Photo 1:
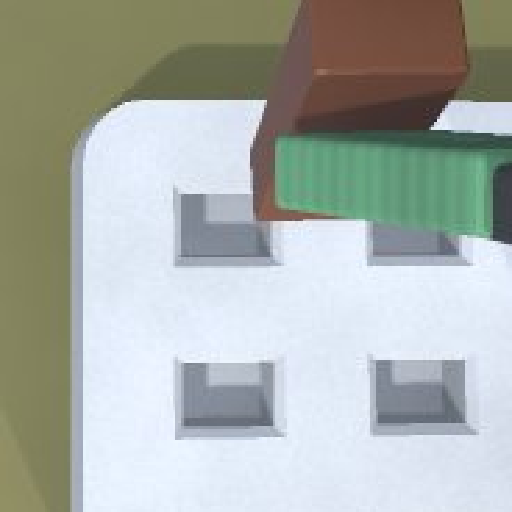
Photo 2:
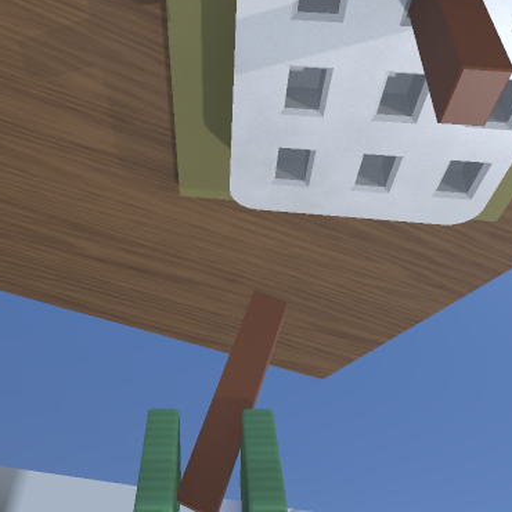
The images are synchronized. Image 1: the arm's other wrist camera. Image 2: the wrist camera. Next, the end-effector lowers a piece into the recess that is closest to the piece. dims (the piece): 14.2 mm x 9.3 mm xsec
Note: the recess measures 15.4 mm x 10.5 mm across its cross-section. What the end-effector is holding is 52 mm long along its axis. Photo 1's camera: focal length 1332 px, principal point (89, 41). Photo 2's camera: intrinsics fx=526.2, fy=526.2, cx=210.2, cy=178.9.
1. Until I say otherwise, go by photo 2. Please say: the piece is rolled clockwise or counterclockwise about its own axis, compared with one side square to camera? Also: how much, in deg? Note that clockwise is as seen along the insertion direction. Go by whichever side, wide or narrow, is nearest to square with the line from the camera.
Counterclockwise, 4°
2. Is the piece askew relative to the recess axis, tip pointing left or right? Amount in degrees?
Right, 17°
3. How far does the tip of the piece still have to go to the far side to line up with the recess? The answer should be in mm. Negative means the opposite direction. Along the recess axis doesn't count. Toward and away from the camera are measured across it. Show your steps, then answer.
Tip at (269, 306), recess at (292, 167)
Gap along the axis ≈ 52.4 mm
Pushed straight in, it lands at (274, 167)
Its miss has a component of 0.1 px to the far side
Scale that way ≈ 2.01 px/mm
Offset = 0.1 / 2.01 = 0.0 mm
So: 0.0
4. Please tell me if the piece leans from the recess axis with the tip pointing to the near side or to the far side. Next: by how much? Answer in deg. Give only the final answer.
Near side, 5°
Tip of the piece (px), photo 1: (307, 186)
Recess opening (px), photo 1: (228, 225)
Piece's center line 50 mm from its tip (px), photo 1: (384, 32)
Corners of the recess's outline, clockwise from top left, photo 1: (182, 193), (273, 193), (274, 257), (182, 257)
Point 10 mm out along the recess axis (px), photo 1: (241, 226)
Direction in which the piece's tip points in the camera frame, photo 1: [0.01, 0.39, 0.92]
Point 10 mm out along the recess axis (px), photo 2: (292, 190)
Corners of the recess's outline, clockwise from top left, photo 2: (278, 150), (310, 153), (304, 183), (274, 181)
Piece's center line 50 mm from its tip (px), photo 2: (198, 502)
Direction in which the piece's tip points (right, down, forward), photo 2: [0.38, -0.76, 0.53]
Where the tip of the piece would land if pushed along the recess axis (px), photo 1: (224, 188)
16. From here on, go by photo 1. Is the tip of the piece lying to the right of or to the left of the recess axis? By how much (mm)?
Left, 0.6 mm
